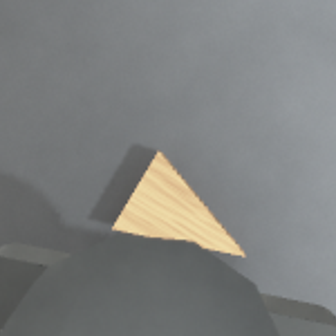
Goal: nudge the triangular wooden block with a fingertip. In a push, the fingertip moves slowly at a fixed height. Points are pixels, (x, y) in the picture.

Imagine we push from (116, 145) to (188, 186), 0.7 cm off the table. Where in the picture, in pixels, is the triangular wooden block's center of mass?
(173, 210)

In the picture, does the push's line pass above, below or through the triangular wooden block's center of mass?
Above it

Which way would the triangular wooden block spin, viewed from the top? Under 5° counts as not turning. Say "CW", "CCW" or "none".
CW
